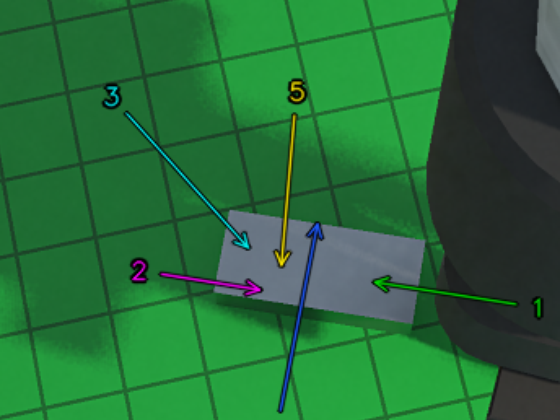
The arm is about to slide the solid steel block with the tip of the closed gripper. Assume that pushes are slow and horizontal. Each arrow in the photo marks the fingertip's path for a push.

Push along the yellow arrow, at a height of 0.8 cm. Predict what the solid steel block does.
It slides, and turns counterclockwise by about 40° (seen from above).
